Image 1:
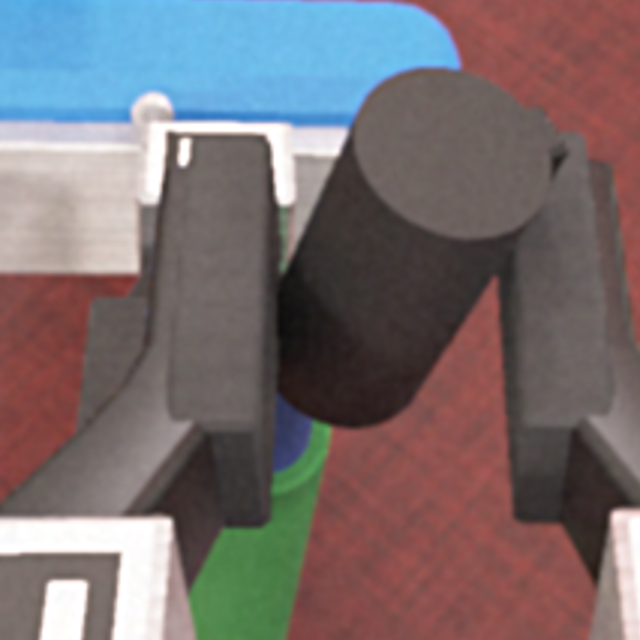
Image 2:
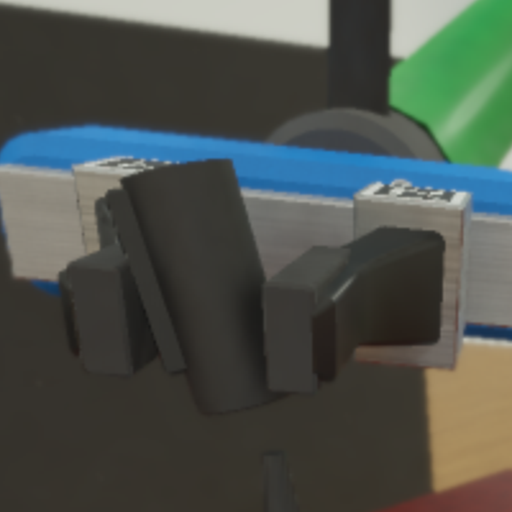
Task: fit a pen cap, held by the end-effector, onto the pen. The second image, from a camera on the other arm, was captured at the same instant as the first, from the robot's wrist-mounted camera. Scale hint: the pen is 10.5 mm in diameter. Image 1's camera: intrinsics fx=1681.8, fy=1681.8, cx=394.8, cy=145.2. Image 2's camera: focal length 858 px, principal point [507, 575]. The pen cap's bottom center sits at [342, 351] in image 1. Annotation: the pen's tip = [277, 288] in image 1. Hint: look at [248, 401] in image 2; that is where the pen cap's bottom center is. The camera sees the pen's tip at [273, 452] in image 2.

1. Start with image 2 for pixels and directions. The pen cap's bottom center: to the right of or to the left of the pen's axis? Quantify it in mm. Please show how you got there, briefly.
Bottom at [248, 401], pen at [273, 452]
Gap along the axis ≈ 5.2 mm
Pushed straight on, it lands at [254, 438]
Its miss has a component of 17.0 px to the left
Scale that way ≈ 7.64 px/mm
Offset = 17.0 / 7.64 = 2.2 mm
So: left, 2.2 mm
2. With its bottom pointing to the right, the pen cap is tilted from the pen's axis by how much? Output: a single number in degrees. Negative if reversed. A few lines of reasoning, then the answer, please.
Bottom at [248, 401]
20 mm back along its center line: [201, 248]
If it were straight, that would be at [225, 245]
The difference has a component of 24.9 px to the left
At about 8.13 px/mm, that's 24.9 / 8.13 = 3.1 mm
Its back end leans asin(3.1 / 20) = 9° that way, so its bottom points to the right
So: 9
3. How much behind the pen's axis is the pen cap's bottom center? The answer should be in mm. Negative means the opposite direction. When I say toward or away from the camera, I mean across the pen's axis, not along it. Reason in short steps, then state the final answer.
Image 2: bottom at [248, 401], pen at [273, 452]
Image 1: bottom at [342, 351], pen at [277, 288]
Let g be the gap along the axis, d the offset away from image 2's camera, and s the offset to the right in image 2
s ≈ -2.2 mm
In image 2 it looks 7.3 mm out along the axis: 0.97 g + 0.23 d = 7.3
In image 1 it looks -4.4 mm out along the axis: 0.49 g - 0.8 d - 0.34 s = -4.4
Solving: g = 5.2 mm, d = 9.6 mm
So: 9.6
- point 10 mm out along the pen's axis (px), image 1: [285, 227]
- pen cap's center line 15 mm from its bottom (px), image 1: [393, 257]
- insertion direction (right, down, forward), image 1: [-0.12, 0.56, 0.82]
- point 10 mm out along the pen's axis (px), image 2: [262, 375]
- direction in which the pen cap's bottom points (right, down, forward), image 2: [0.19, 0.90, 0.39]
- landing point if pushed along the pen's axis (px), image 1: [336, 380]
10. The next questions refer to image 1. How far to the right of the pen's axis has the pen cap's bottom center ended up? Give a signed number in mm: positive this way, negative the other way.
6.2
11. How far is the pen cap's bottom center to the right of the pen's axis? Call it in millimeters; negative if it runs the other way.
6.2
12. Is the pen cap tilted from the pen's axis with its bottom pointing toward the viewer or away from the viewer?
toward
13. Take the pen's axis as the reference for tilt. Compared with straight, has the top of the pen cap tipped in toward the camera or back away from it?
It has tipped 2 degrees back away from the camera.
